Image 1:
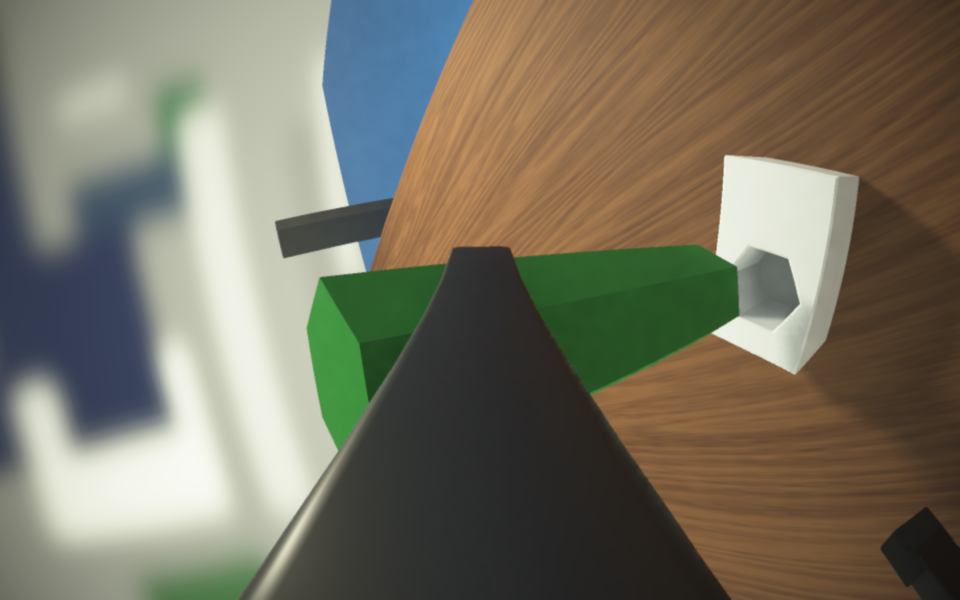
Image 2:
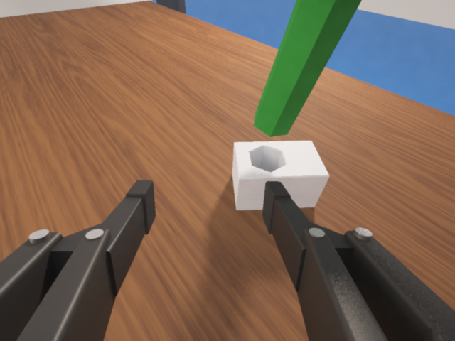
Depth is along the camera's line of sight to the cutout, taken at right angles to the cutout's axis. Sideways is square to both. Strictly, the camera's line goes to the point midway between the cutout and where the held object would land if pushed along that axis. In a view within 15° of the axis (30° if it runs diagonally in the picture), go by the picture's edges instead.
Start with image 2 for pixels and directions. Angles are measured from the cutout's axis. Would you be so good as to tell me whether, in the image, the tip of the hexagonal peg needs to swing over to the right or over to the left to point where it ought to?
It needs to swing 11° over to the right.
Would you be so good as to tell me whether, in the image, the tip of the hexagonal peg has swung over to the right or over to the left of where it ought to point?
It has swung 11° over to the left.
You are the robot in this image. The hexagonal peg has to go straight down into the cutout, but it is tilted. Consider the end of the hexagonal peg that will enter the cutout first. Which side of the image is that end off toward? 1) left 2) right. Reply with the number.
1
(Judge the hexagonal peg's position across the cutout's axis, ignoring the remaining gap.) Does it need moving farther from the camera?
No.
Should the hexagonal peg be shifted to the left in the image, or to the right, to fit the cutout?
It should be shifted to the right.
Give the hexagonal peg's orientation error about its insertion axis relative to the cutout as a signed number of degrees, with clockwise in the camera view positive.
12°
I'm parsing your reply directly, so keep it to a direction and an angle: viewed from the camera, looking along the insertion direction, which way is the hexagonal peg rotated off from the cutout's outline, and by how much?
clockwise 12°
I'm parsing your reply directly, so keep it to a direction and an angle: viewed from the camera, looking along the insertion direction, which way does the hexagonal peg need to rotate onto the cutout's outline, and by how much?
counterclockwise 12°
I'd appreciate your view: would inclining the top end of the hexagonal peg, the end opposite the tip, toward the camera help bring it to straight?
No
